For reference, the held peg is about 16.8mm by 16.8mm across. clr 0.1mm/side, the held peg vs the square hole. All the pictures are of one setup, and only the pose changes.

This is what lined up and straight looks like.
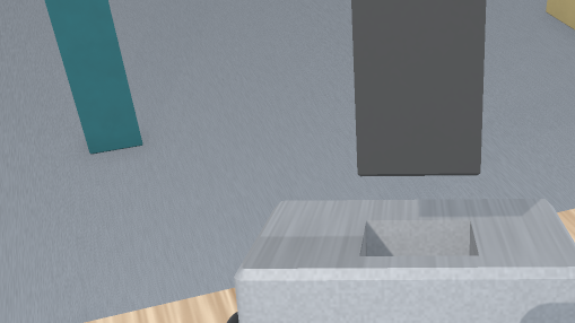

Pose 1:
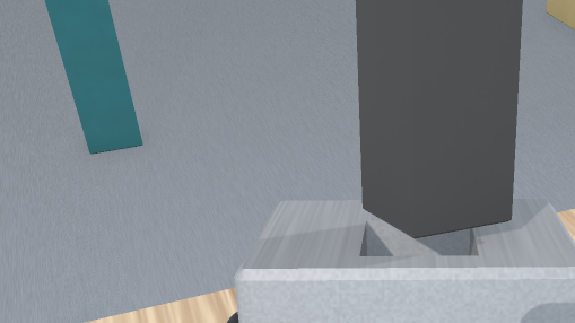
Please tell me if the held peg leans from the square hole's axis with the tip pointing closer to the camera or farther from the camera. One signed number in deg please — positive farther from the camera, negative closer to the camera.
0
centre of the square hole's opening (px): (418, 236)
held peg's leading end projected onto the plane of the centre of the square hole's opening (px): (434, 232)

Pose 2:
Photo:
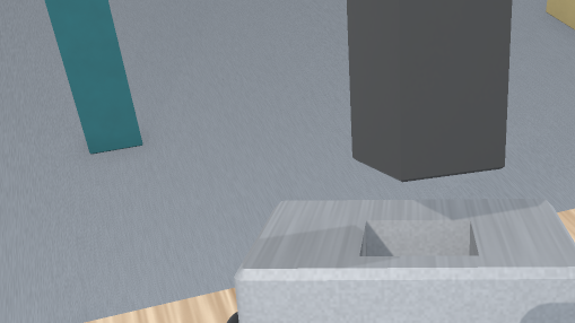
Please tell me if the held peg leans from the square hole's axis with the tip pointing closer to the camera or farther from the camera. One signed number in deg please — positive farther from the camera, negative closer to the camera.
0
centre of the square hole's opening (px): (418, 236)
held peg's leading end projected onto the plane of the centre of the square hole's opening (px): (426, 232)

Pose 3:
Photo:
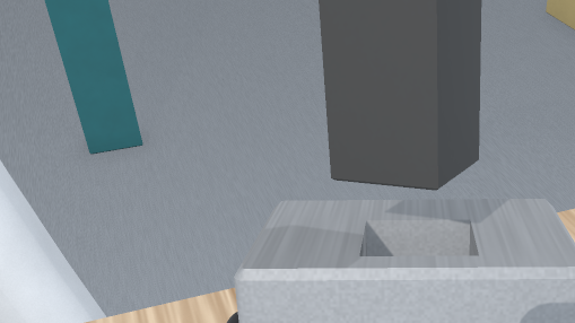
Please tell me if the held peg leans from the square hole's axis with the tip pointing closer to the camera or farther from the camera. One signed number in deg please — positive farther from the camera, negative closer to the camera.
1
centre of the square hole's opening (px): (418, 236)
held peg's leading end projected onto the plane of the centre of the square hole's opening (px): (407, 232)

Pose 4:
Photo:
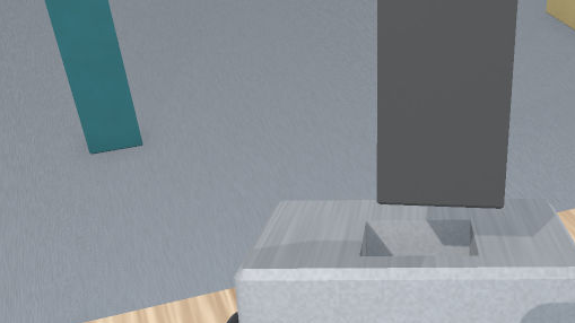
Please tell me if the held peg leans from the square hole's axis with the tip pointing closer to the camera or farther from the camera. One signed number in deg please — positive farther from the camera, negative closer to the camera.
-3
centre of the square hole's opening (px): (418, 236)
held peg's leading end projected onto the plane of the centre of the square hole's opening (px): (441, 247)

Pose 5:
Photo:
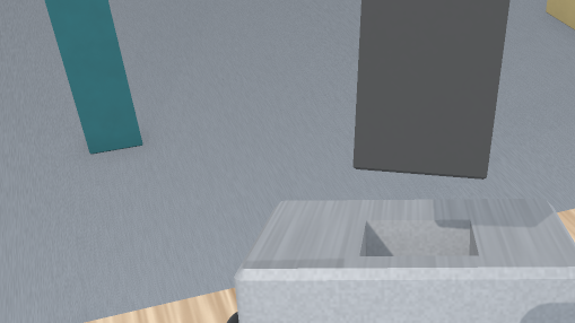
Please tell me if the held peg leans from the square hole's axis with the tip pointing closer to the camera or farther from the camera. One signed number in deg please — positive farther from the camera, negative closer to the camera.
2
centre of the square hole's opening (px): (418, 236)
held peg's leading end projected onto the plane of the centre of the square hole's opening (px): (419, 255)

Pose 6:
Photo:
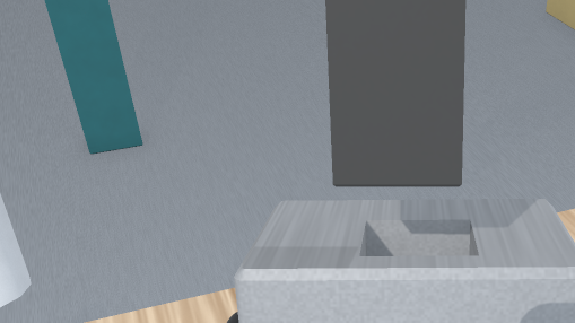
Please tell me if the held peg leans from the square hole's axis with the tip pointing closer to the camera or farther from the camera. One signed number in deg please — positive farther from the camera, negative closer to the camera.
-3
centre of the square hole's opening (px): (418, 236)
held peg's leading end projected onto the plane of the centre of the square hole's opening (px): (400, 248)
